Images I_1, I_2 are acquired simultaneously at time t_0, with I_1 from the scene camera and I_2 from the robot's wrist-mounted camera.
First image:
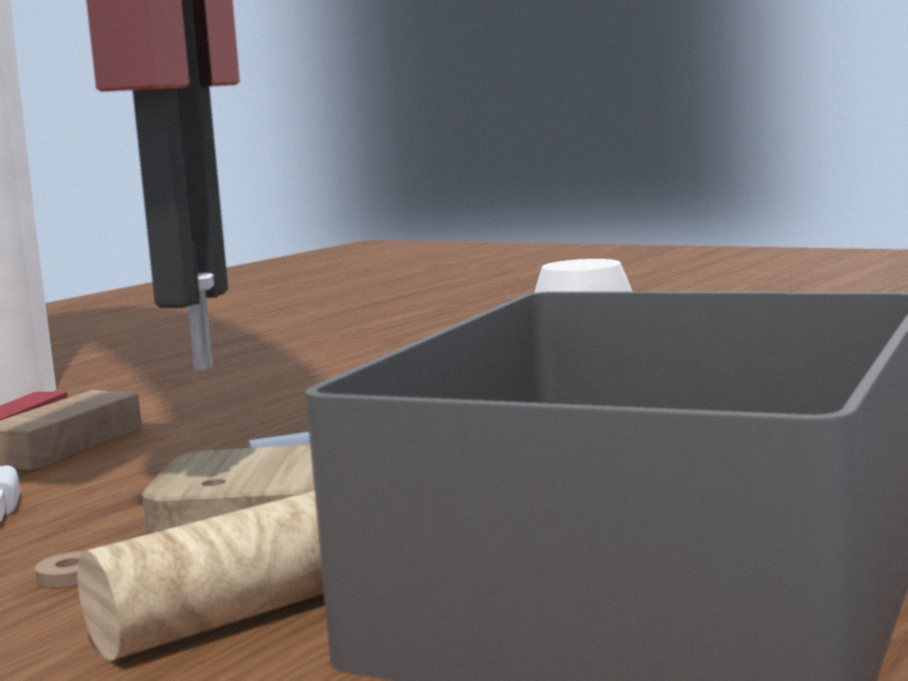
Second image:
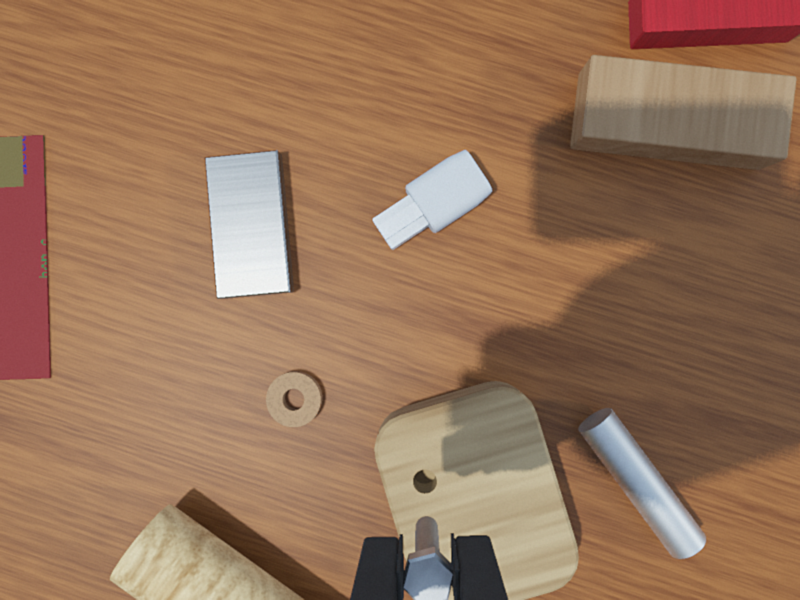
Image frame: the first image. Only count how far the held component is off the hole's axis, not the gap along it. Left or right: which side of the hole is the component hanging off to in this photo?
right
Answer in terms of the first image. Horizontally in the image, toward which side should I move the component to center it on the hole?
The left.
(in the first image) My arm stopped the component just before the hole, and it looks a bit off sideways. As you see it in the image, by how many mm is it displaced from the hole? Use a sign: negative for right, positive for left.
-1 mm
